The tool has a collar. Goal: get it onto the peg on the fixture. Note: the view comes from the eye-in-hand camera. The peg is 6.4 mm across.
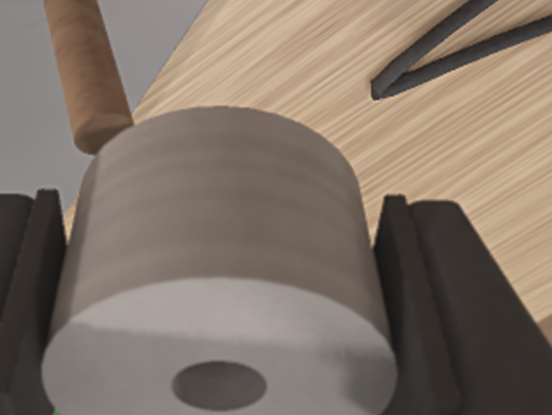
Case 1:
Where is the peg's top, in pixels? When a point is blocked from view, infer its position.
(105, 135)
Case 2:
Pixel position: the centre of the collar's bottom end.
(219, 211)
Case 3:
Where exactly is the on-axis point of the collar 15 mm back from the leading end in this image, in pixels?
(219, 339)
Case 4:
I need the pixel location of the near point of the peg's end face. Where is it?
(97, 115)
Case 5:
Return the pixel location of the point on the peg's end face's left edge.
(74, 144)
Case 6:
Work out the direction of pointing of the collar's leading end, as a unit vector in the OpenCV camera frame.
[0.01, -0.61, 0.79]
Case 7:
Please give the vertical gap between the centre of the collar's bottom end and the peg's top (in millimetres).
8.0 mm
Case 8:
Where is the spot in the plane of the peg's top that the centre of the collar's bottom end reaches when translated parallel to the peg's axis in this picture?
(198, 153)
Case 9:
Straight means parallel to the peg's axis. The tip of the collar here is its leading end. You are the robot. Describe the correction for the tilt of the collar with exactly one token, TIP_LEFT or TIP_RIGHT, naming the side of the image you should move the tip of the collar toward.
TIP_LEFT
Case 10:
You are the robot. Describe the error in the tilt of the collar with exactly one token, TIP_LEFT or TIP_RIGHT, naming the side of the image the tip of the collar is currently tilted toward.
TIP_RIGHT
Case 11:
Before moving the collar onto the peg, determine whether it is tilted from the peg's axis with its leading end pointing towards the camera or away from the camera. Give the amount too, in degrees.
away, 11°
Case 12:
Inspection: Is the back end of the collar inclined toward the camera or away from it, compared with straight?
The back end is inclined 11° toward the camera.
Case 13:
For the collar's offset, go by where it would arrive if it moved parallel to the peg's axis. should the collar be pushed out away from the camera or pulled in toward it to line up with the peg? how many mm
pulled in toward the camera, 8.1 mm
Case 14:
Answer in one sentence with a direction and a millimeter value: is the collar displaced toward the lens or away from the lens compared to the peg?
It is displaced 8.1 mm away from the lens.
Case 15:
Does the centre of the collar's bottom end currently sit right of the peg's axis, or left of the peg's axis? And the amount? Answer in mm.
right, 9.0 mm
